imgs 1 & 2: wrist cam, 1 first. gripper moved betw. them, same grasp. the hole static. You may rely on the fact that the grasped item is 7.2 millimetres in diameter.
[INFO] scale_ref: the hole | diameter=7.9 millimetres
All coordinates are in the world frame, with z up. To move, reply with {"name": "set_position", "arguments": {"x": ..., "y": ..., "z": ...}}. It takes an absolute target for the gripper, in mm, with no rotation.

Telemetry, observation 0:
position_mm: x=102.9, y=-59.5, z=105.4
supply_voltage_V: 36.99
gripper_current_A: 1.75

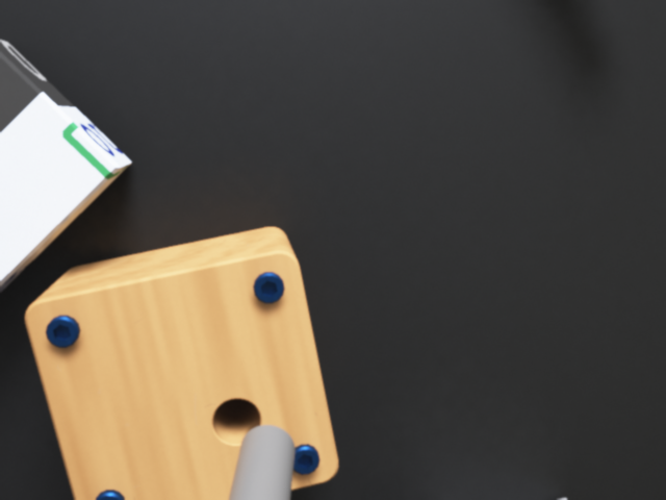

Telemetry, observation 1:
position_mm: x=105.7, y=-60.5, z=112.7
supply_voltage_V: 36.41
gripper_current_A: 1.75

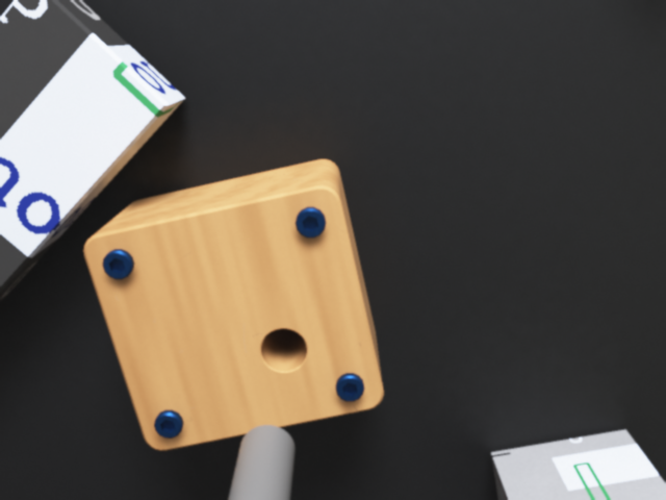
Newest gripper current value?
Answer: 1.75 A
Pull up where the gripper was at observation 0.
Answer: x=102.9, y=-59.5, z=105.4
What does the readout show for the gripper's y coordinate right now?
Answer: -60.5 mm
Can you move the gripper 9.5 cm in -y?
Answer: {"name": "set_position", "arguments": {"x": 105.7, "y": -155.5, "z": 112.7}}
